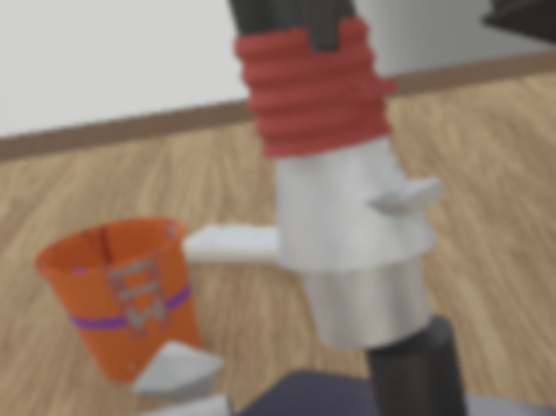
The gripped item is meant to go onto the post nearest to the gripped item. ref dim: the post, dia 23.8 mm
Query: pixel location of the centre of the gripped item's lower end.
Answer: (376, 326)
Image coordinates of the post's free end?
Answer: (407, 334)
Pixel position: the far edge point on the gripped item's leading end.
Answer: (374, 308)
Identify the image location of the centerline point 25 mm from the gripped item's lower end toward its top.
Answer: (352, 232)
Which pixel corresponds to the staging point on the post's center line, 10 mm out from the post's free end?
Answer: (400, 299)
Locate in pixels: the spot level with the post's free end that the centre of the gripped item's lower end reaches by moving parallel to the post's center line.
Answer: (379, 339)
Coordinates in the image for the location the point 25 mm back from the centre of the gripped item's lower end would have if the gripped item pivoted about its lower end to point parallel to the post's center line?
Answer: (356, 235)
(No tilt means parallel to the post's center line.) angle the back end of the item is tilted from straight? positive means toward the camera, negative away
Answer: -6.5°
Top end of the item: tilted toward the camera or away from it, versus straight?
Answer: Away
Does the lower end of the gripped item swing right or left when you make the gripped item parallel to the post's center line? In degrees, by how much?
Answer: 1.9° left
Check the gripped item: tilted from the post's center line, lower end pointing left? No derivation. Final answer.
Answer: no
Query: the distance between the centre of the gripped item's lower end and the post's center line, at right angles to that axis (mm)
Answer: 7.2
